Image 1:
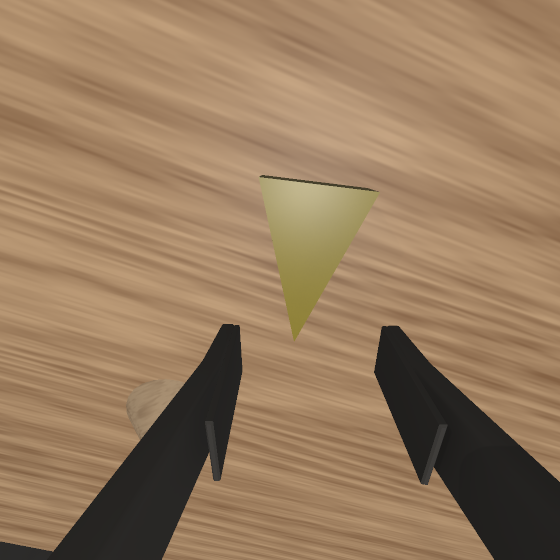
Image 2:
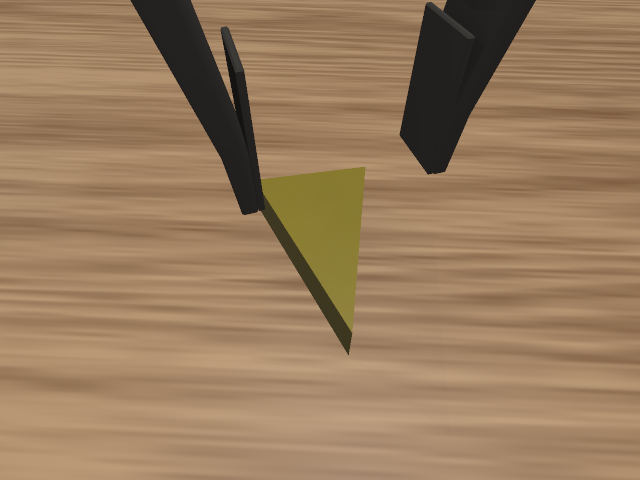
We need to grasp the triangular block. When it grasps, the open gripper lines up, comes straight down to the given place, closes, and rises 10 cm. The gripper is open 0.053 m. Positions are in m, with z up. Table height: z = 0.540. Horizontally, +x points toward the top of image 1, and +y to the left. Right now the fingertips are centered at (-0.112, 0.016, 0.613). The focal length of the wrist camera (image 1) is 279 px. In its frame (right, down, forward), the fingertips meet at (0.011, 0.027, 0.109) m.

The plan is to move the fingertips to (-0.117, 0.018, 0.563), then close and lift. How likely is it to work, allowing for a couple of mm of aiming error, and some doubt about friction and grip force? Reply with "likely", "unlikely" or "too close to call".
unlikely

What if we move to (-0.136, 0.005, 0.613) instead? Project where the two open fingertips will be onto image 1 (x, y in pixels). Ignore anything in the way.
(269, 394) and (395, 396)

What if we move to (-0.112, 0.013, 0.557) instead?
(260, 287) and (352, 288)

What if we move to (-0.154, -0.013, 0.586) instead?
(305, 382) and (405, 383)

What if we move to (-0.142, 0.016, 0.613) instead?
(245, 405) and (367, 407)
